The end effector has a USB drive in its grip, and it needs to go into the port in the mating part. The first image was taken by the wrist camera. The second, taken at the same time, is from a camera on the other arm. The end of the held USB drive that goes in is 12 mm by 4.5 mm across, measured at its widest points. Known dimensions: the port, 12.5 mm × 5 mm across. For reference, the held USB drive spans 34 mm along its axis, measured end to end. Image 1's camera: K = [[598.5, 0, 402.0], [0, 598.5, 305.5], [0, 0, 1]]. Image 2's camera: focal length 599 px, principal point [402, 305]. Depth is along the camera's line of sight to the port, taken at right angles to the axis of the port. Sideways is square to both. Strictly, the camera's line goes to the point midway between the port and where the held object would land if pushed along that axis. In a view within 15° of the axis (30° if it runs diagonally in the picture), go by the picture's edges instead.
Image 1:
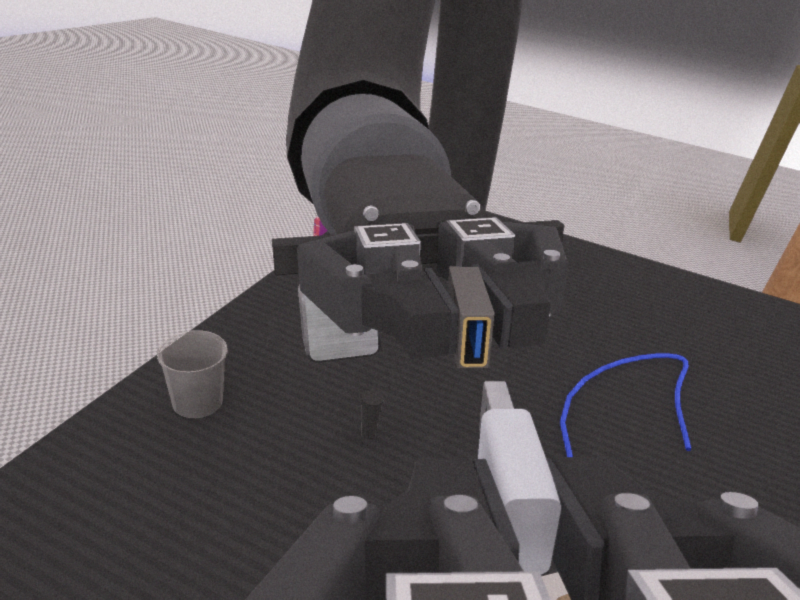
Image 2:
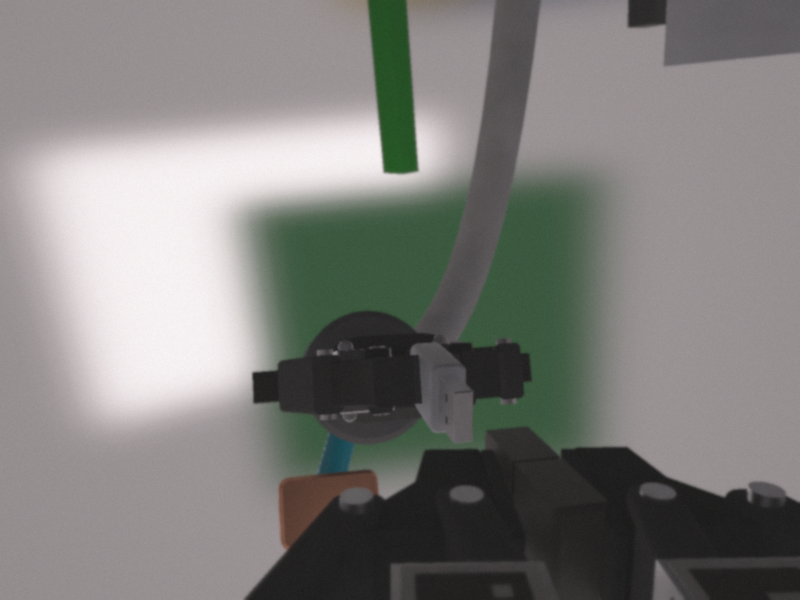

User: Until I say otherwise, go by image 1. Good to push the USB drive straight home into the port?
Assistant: Yes. It's lined up and straight, so guide it straight in.

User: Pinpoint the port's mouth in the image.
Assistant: [475, 342]

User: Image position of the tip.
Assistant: [492, 405]

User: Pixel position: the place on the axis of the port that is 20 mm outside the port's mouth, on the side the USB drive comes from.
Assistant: [488, 391]

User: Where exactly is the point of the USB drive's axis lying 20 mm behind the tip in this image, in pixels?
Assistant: [510, 474]

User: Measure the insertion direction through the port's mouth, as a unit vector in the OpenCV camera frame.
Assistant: [-0.03, -0.46, 0.89]

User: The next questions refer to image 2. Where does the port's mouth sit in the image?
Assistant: [504, 467]

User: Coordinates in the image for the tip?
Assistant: [463, 417]

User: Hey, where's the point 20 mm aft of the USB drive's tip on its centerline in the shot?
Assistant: [439, 388]

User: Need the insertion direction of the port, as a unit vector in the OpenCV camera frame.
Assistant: [0.21, 0.19, -0.96]

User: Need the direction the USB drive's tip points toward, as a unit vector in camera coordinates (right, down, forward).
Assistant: [0.21, 0.19, -0.96]

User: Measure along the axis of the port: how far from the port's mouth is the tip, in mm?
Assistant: 25 mm

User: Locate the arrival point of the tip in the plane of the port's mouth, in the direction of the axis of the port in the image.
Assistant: [504, 467]

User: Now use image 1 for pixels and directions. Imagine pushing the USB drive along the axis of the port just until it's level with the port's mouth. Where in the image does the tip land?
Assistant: [475, 342]
